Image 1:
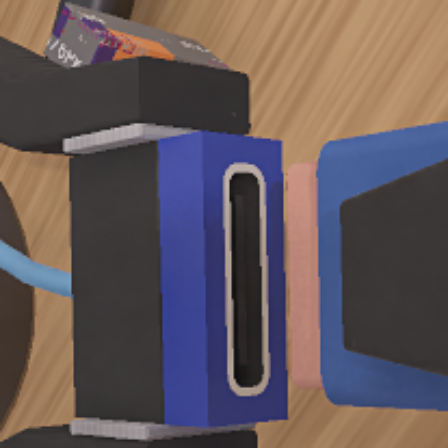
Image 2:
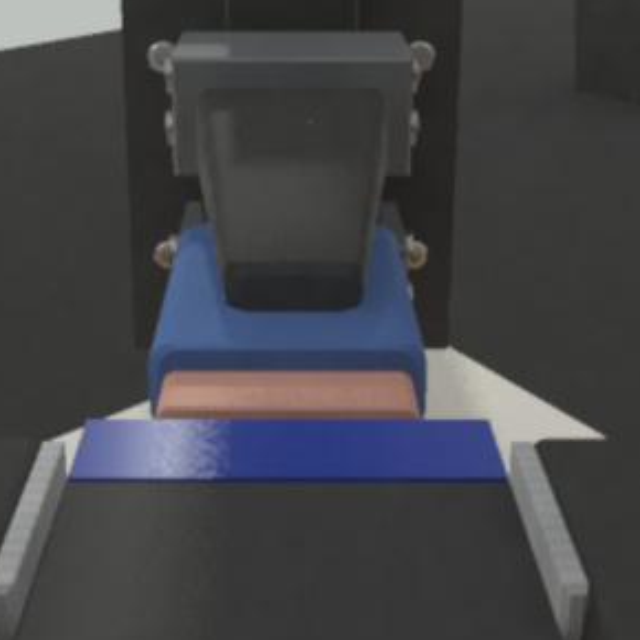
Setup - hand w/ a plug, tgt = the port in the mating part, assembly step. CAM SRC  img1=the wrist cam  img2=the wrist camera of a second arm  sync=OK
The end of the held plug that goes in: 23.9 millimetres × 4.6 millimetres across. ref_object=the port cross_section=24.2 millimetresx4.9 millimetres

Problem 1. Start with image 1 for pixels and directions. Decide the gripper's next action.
It's lined up and straight, so push it straight in.

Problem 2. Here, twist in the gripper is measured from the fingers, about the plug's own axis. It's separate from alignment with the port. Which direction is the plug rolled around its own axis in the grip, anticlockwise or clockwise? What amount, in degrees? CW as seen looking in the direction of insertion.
0 degrees
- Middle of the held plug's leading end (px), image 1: (301, 276)
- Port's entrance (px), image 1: (246, 279)
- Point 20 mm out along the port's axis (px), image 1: (394, 271)
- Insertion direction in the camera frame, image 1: [-0.64, 0.01, 0.77]
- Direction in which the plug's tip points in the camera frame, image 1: [-0.64, 0.01, 0.77]
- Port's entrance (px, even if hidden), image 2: (287, 490)
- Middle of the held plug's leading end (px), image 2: (287, 430)
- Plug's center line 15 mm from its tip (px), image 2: (287, 342)
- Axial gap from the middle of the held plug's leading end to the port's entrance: 8 mm
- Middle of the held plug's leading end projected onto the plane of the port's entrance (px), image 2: (287, 490)
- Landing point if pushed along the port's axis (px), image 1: (246, 279)
